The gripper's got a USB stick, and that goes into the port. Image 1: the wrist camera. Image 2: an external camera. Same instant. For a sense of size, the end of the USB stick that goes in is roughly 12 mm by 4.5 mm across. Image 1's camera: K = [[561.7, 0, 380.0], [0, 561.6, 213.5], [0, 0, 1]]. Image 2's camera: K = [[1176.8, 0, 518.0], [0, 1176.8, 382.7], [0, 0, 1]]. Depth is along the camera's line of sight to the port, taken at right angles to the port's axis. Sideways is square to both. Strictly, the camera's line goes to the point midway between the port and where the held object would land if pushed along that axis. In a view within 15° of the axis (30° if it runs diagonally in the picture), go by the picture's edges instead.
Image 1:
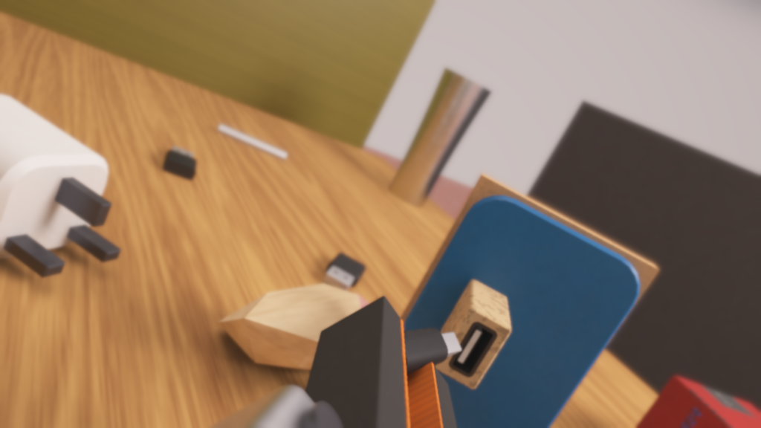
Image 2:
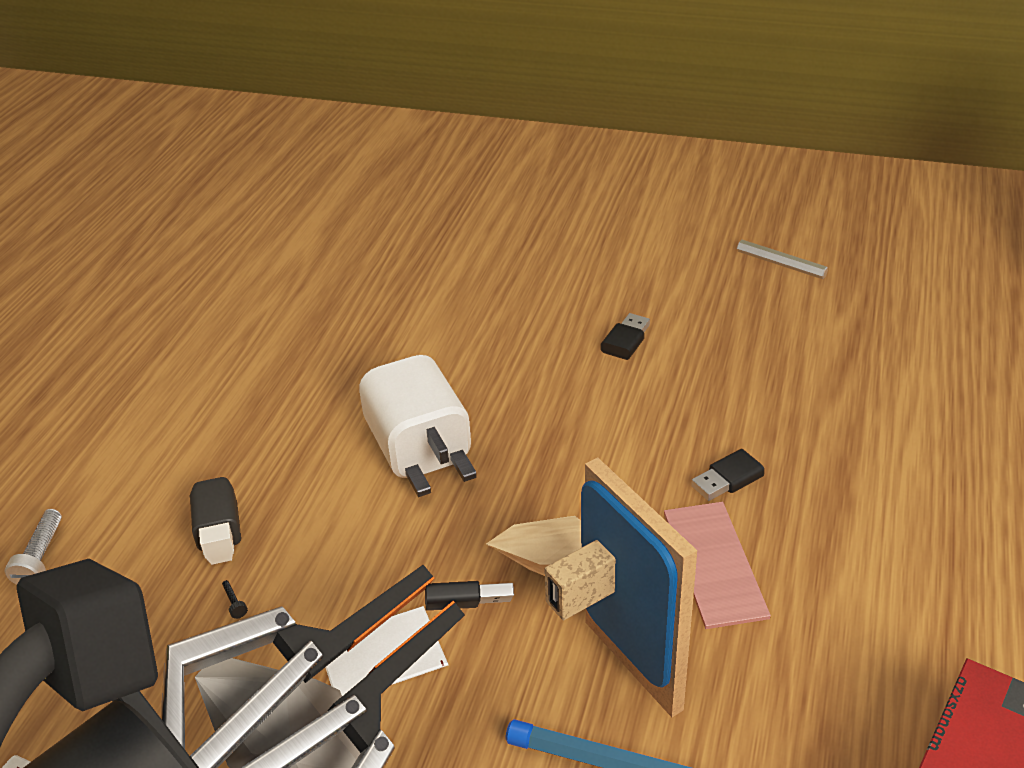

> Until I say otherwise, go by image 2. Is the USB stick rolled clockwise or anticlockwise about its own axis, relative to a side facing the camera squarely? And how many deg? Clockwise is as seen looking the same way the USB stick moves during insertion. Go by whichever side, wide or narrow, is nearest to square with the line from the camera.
11° anticlockwise
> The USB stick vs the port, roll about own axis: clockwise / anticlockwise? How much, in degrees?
31° clockwise
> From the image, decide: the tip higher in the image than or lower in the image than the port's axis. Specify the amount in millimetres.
8 mm higher
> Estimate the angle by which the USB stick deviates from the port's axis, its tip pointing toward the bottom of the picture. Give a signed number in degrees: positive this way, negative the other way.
25
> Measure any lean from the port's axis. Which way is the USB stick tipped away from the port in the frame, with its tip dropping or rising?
dropping
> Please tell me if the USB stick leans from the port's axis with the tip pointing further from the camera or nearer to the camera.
Nearer
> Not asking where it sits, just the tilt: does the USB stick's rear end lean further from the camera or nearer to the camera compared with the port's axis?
Further
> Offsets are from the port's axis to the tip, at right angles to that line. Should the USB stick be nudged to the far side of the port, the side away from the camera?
No
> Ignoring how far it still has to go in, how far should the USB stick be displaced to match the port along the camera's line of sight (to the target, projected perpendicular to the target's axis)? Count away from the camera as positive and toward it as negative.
-5 mm
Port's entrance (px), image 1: (472, 349)
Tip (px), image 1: (436, 351)
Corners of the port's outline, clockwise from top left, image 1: (476, 324), (494, 334), (469, 374), (451, 364)
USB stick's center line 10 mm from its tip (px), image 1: (416, 355)
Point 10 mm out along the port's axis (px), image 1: (472, 368)
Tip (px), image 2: (511, 592)
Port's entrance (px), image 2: (553, 594)
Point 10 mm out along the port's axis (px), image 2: (530, 607)
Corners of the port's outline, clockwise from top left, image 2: (549, 578), (557, 587), (557, 610), (550, 601)
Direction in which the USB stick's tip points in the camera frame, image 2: [0.99, -0.03, 0.13]
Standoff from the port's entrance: 12 mm
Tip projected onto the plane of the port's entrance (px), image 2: (538, 577)
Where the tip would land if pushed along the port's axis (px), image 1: (439, 330)
